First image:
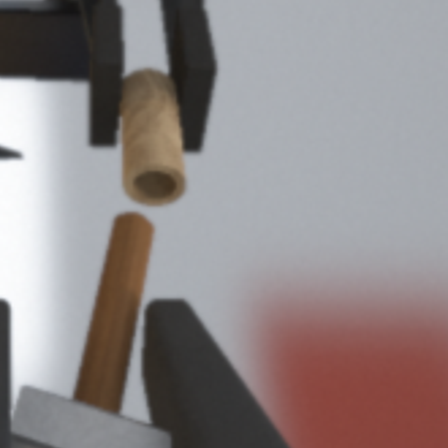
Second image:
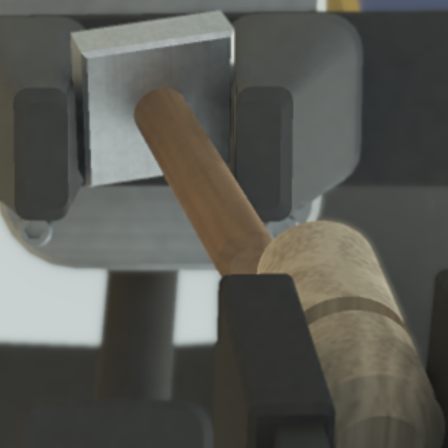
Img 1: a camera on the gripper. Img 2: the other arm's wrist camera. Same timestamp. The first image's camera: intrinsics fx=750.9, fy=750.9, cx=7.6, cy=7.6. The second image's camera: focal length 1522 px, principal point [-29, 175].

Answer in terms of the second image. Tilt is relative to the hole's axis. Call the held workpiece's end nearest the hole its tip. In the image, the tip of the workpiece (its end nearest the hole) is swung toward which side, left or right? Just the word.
right
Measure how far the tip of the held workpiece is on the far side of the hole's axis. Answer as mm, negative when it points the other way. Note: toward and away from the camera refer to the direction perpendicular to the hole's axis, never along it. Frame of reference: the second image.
3.7
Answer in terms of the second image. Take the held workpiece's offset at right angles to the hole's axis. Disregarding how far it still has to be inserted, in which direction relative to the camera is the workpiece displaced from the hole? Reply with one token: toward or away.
away
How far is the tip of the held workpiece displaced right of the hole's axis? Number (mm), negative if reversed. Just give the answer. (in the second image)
-5.1
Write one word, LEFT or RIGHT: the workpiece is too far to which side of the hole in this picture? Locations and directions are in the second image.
LEFT
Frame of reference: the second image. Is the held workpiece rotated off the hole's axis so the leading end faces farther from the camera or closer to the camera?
Farther
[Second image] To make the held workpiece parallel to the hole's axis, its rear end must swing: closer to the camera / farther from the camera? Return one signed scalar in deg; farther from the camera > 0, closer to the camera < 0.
9
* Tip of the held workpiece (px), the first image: [135, 219]
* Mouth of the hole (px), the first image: [154, 185]
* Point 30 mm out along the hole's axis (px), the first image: [168, 377]
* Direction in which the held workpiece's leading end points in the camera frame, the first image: [0.30, -0.64, 0.71]
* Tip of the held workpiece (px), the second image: [250, 264]
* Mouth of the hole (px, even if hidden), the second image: [316, 273]
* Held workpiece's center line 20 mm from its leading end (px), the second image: [183, 152]
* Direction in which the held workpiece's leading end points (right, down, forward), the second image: [0.18, 0.51, -0.84]
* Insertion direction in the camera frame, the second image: [-0.03, 0.44, -0.90]
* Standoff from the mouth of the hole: 10.7 mm
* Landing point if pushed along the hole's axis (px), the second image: [267, 328]
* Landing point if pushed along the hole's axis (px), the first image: [132, 161]
